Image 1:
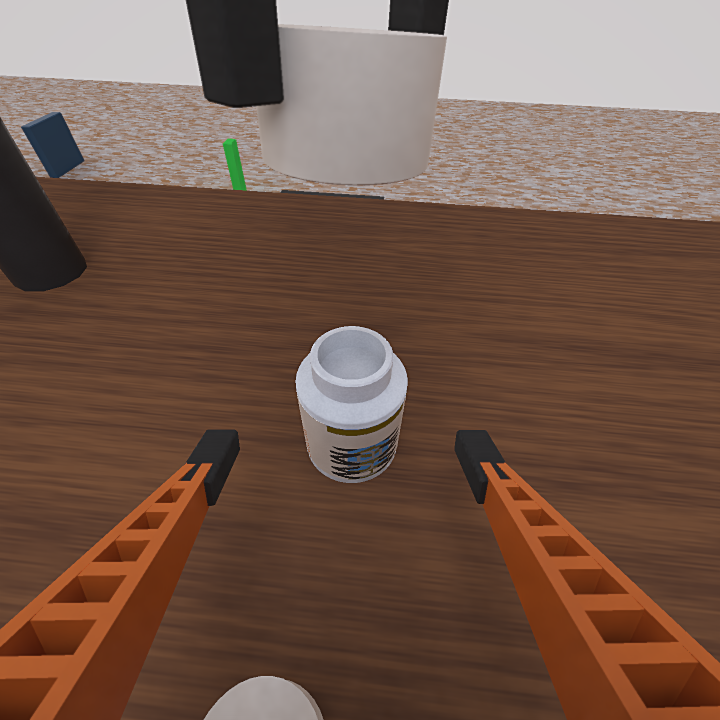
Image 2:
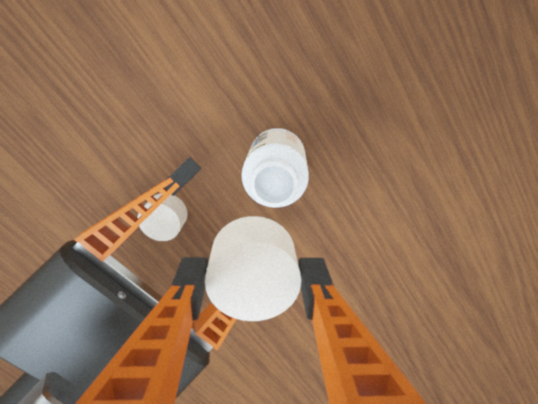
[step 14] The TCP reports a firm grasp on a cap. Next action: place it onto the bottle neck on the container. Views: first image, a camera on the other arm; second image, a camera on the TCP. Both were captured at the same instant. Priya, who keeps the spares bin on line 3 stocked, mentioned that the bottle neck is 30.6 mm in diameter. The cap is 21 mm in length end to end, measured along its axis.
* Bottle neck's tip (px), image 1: [351, 353]
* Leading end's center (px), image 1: [346, 159]
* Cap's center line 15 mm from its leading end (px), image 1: [347, 71]
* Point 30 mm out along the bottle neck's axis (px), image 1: [351, 285]
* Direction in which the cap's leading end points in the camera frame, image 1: [-0.05, 0.74, 0.68]
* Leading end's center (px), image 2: [253, 253]
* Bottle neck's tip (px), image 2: [274, 185]
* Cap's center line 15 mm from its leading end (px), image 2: [253, 273]
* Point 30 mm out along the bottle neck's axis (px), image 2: [271, 206]
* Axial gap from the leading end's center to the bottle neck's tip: 68.7 mm
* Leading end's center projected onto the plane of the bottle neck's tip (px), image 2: [264, 190]
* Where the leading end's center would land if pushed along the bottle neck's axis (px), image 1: [349, 368]
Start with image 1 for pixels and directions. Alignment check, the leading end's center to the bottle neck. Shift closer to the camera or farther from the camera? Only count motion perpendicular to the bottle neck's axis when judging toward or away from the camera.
Farther
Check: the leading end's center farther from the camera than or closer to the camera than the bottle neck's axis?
Closer
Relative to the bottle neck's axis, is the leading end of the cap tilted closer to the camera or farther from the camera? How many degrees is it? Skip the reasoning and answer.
6° closer
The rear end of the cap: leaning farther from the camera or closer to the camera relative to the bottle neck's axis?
Farther
